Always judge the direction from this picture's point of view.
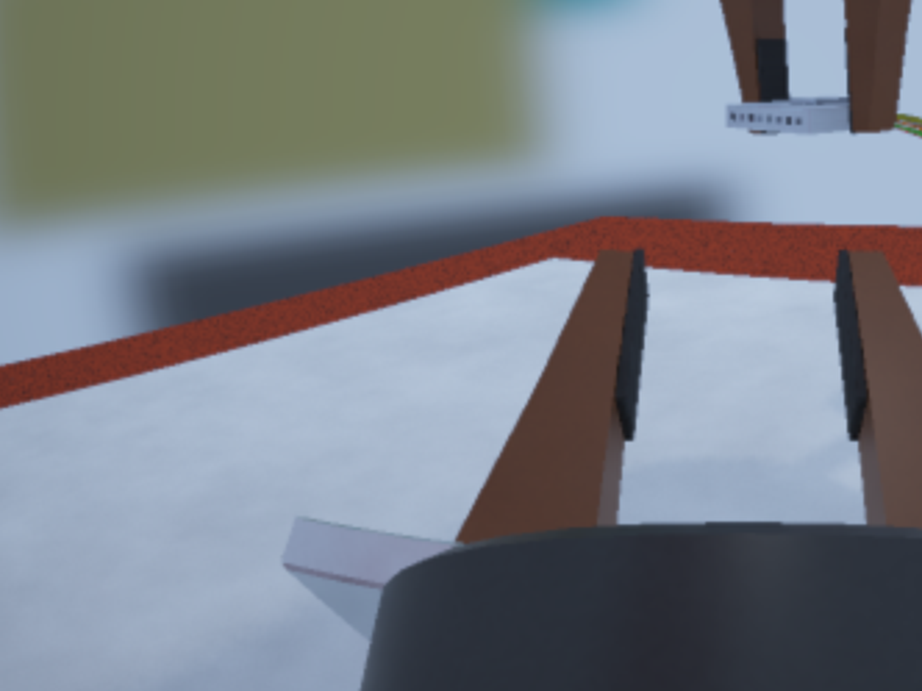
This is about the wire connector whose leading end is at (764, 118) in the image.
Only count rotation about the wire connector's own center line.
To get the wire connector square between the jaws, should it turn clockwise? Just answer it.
No
